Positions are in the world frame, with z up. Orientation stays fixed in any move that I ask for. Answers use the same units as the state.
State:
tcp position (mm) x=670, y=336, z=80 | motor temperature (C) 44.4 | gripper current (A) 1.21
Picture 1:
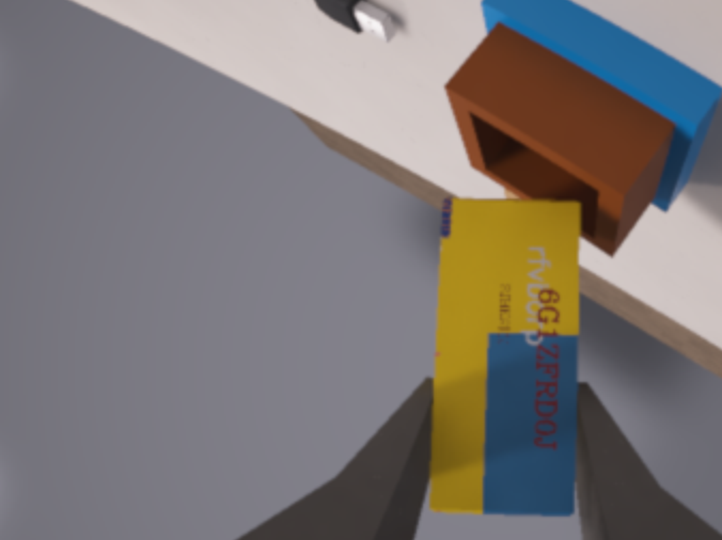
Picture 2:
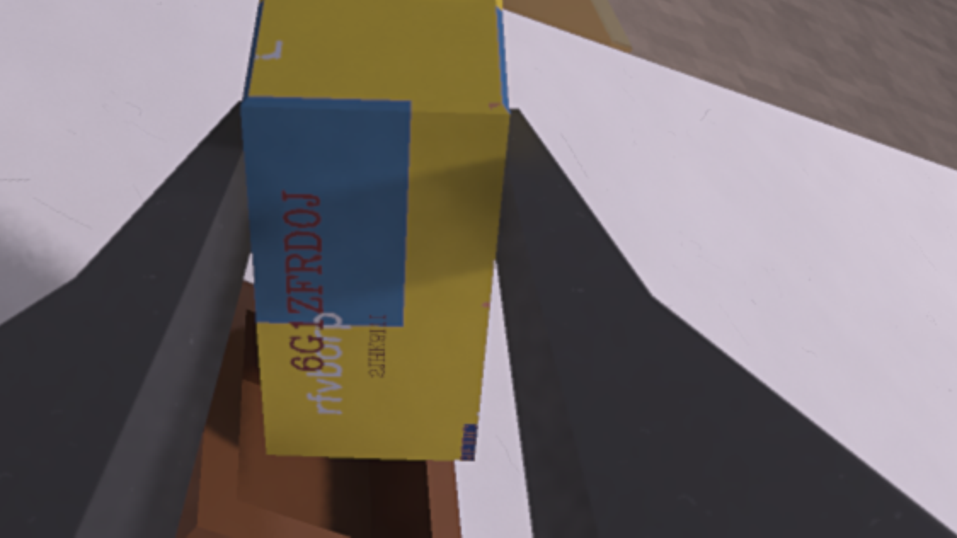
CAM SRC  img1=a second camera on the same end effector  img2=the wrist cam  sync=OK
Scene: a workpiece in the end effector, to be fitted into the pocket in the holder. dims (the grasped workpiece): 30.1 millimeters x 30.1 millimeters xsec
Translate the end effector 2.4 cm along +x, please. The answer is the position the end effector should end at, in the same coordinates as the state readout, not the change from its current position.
x=694, y=336, z=80
